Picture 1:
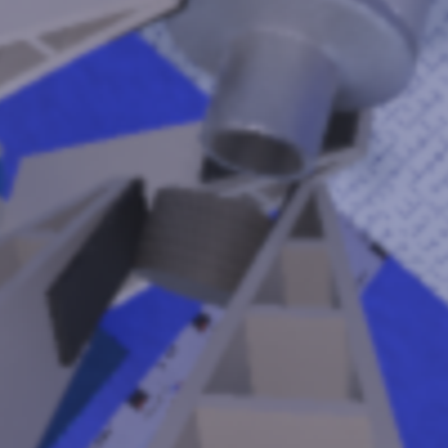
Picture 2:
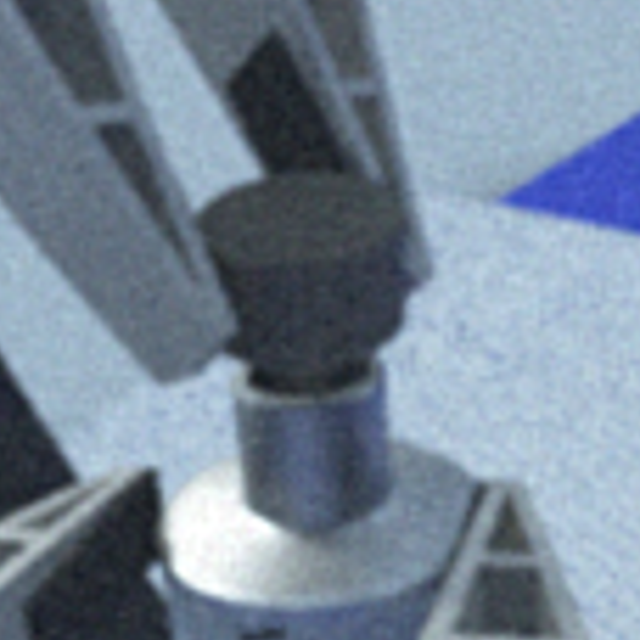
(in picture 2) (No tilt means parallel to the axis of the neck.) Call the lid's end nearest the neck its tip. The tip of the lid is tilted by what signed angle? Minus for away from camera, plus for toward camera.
-8°
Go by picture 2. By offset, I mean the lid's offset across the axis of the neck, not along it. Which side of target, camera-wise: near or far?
Near.
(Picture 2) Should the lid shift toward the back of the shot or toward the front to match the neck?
Toward the back
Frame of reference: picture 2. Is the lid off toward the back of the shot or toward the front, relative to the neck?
Toward the front
